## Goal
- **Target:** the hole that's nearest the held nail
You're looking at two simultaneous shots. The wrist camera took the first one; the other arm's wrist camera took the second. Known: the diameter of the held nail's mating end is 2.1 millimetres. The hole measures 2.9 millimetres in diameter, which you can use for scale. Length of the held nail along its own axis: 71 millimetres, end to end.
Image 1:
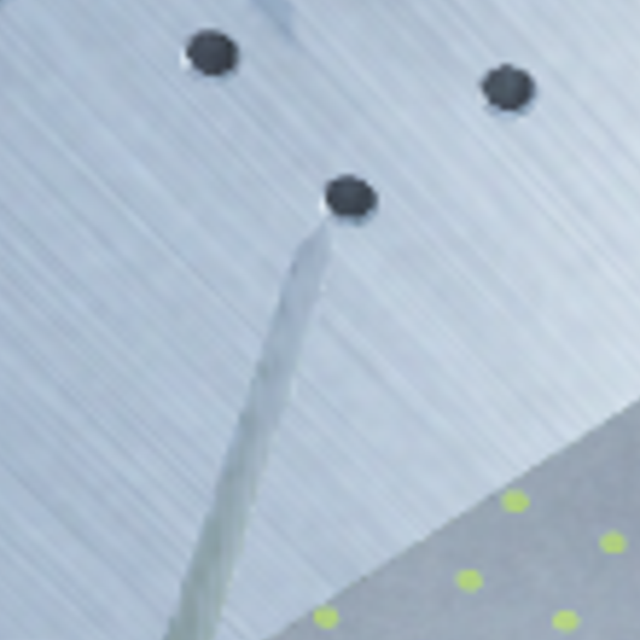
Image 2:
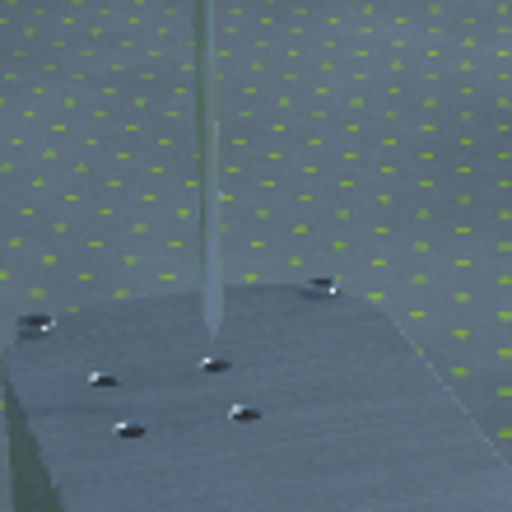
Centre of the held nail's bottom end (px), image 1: (324, 222)
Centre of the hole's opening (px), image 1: (348, 201)
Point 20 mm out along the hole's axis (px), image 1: (283, 415)
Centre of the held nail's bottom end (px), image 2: (214, 341)
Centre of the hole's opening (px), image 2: (246, 413)
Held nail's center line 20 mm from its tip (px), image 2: (207, 154)
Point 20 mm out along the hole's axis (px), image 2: (242, 230)
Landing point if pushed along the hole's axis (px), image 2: (216, 407)
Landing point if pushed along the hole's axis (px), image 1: (347, 151)

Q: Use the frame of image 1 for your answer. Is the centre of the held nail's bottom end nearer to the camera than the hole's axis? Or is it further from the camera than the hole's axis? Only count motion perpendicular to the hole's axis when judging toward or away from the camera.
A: Nearer

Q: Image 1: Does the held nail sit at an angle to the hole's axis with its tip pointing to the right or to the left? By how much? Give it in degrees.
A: 0°

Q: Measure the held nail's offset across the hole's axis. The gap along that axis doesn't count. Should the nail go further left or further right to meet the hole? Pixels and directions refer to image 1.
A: right

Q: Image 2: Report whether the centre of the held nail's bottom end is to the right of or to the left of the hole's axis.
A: Left

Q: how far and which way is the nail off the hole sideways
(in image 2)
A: 3 mm left
